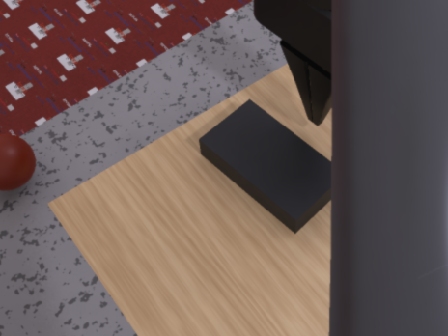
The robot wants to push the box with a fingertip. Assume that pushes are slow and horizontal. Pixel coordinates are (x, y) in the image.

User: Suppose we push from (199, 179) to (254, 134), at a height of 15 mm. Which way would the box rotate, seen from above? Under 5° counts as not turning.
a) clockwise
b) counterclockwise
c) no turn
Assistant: a
